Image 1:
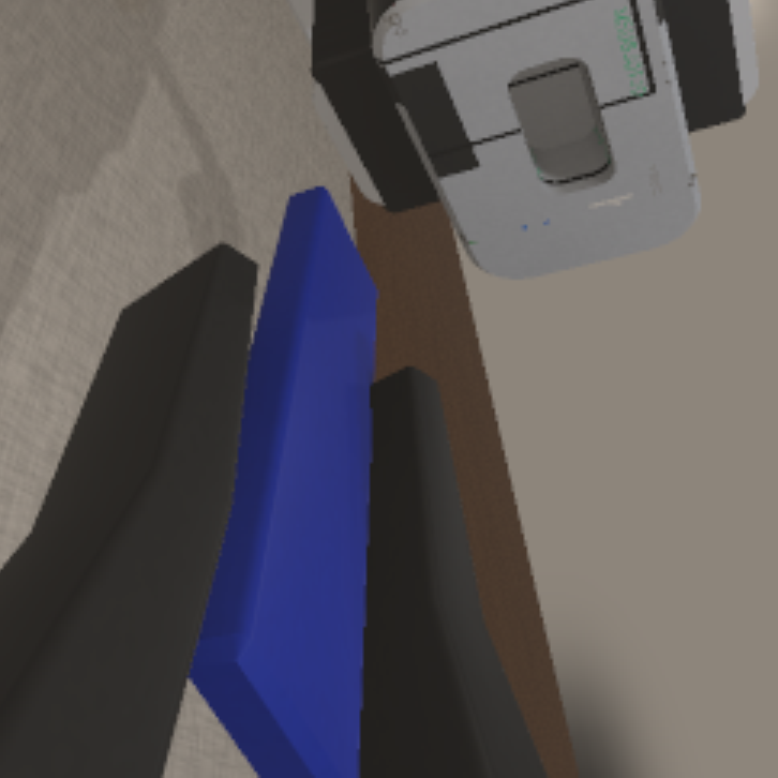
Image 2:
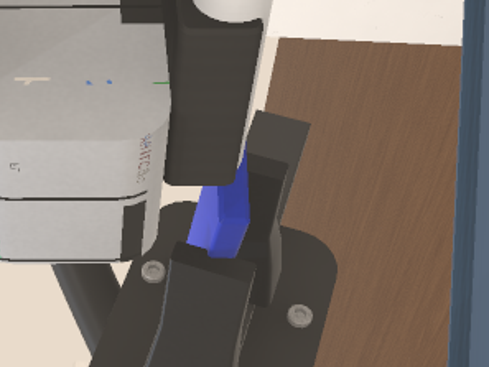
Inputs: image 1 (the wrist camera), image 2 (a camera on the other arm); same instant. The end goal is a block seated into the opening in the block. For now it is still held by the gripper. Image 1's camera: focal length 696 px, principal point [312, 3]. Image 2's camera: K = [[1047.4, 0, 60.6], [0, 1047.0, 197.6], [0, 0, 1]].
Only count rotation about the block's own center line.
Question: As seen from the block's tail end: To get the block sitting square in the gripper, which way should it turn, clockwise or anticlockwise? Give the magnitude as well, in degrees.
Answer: Anticlockwise, 20°

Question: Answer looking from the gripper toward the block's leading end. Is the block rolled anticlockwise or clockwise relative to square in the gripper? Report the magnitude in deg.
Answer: Clockwise, 20°
